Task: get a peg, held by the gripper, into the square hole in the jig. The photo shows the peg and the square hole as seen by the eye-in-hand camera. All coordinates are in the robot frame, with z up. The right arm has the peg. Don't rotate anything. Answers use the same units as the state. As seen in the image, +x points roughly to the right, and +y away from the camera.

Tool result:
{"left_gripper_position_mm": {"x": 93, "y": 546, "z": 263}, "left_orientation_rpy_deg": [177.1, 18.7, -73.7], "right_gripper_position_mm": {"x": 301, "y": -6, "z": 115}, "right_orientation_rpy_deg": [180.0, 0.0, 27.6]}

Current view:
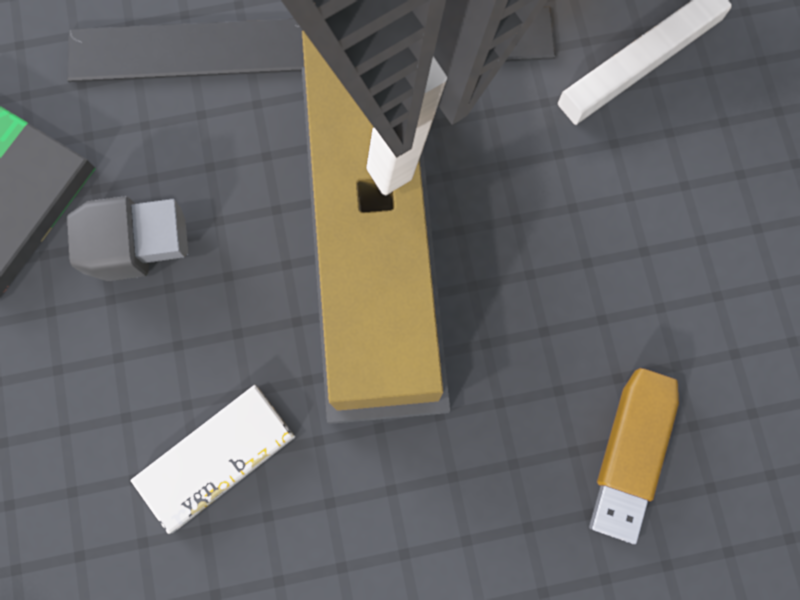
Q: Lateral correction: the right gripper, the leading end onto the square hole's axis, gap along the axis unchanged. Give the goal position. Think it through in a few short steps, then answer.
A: Now at {"x": 301, "y": -6, "z": 115}
Move by {"x": -4, "y": -3, "z": 0}
x: 301 - 4 = 297
y: -6 - 3 = -9
z: 115 + 0 = 115
Answer: {"x": 297, "y": -9, "z": 115}
